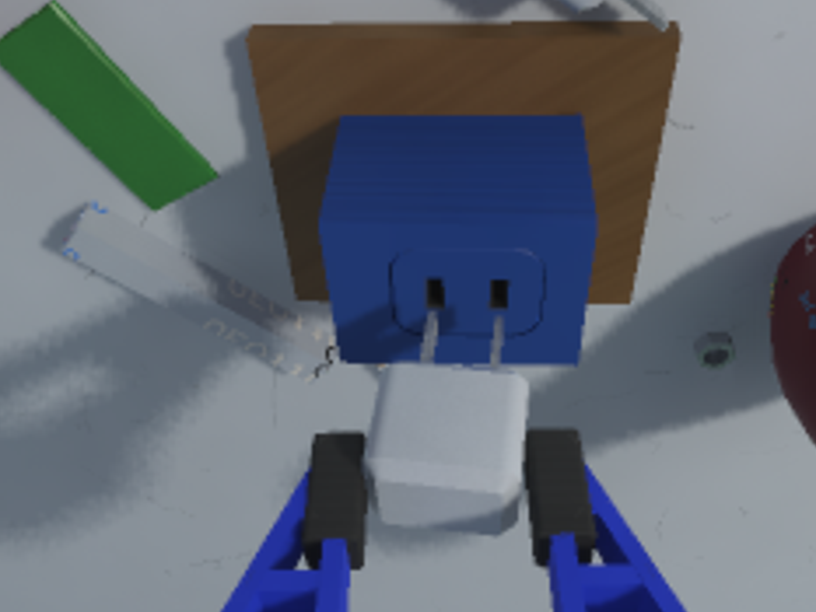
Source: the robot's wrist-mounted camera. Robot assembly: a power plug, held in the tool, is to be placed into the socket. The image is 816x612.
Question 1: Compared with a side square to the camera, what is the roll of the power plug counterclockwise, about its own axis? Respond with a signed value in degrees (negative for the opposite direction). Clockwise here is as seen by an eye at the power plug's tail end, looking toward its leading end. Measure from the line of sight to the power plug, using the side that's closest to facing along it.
+5
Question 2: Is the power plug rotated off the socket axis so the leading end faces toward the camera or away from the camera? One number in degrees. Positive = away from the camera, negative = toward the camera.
-6
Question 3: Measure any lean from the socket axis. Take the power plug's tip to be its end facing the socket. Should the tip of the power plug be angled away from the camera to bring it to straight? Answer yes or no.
yes
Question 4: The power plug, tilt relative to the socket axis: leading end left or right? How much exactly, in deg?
right, 5°
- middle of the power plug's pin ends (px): (466, 323)
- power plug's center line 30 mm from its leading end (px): (446, 459)
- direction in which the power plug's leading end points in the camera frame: [0.14, -0.77, 0.62]
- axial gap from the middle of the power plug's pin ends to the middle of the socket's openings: 8.0 mm
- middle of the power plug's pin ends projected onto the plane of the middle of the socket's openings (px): (466, 294)
